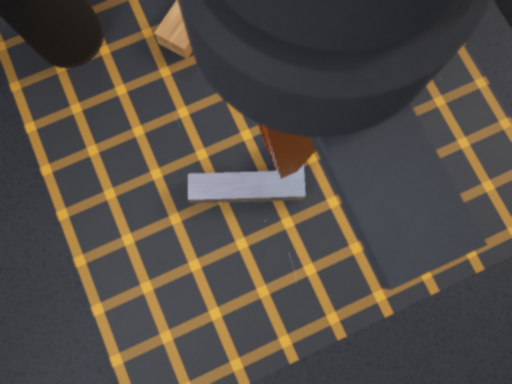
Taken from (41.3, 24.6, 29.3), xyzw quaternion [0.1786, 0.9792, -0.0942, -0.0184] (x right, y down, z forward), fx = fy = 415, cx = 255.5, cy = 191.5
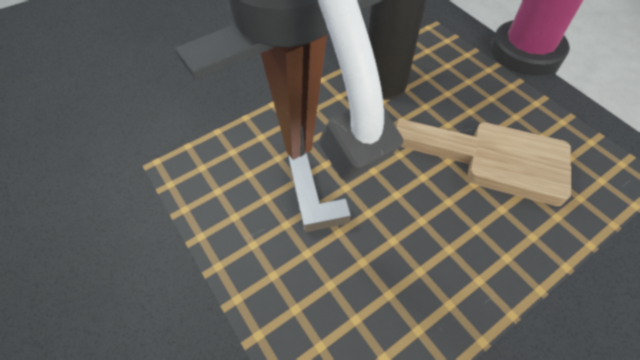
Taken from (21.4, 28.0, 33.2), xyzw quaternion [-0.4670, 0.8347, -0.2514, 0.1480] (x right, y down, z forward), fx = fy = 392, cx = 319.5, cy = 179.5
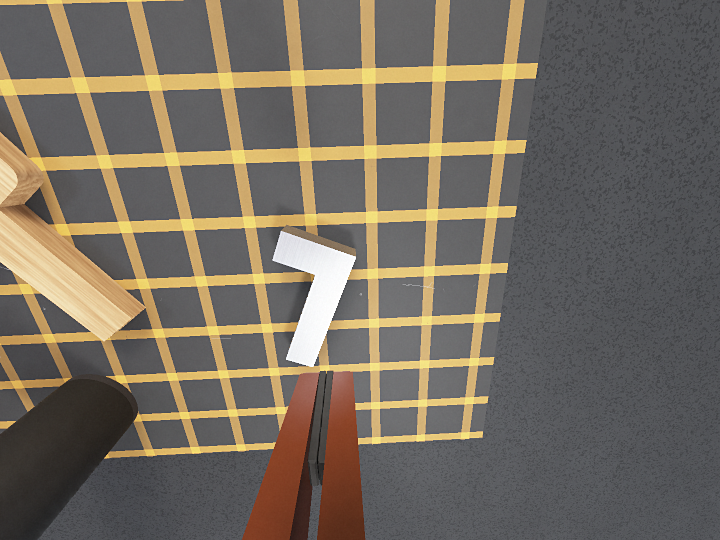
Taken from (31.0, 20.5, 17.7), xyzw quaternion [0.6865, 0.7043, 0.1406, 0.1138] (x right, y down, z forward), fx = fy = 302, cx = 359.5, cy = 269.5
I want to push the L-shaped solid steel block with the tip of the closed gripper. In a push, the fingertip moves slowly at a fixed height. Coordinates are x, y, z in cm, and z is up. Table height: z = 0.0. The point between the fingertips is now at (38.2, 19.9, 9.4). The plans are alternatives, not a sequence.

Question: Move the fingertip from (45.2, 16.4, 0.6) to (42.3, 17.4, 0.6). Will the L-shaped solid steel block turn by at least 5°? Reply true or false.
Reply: false

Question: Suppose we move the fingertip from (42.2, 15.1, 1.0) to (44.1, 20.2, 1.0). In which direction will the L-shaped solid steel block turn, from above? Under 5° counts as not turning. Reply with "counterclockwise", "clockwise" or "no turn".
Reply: counterclockwise
